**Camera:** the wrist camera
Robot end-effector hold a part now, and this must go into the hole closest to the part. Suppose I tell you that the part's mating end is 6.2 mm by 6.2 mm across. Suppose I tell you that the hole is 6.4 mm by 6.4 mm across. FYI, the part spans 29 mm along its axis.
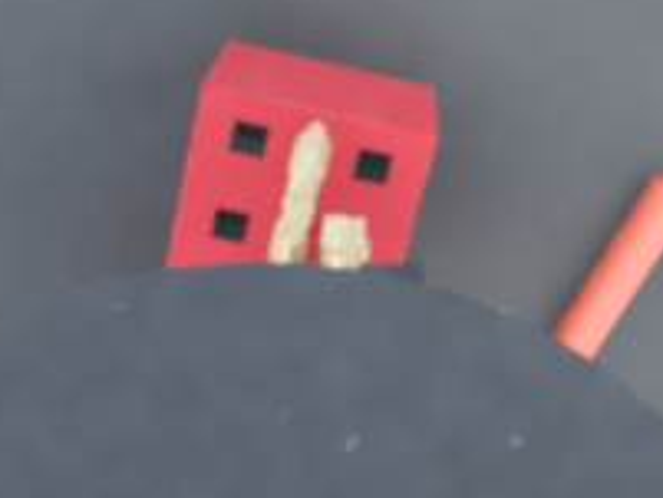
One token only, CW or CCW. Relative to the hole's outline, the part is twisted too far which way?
CCW

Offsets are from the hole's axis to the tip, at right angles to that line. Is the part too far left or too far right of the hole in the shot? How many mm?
Left, 3.7 mm

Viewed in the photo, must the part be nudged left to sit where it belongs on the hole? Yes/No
No

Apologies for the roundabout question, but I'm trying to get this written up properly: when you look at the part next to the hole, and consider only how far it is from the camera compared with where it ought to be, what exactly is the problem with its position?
It's too far from the camera

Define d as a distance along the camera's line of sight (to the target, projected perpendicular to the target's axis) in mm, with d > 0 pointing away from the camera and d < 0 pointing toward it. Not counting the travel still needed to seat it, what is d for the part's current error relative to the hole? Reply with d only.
2.5

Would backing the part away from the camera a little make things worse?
Yes
